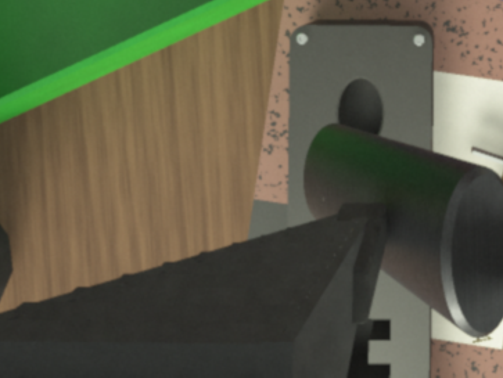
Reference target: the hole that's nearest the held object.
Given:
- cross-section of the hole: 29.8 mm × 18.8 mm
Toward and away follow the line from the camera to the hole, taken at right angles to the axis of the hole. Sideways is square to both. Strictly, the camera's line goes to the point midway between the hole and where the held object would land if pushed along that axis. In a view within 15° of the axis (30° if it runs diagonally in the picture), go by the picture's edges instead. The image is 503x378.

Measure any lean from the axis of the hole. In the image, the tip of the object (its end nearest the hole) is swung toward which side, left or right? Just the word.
left

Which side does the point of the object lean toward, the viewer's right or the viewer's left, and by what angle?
The viewer's left, 23°

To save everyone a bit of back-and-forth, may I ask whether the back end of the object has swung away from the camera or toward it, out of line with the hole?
Toward

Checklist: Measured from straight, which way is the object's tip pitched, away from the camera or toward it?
The tip is pitched 25° away from the camera.

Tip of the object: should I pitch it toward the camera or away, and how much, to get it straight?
Toward, 25°

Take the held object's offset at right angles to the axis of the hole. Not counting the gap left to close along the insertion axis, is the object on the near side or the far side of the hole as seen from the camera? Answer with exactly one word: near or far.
near

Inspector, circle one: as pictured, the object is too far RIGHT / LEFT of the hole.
Right
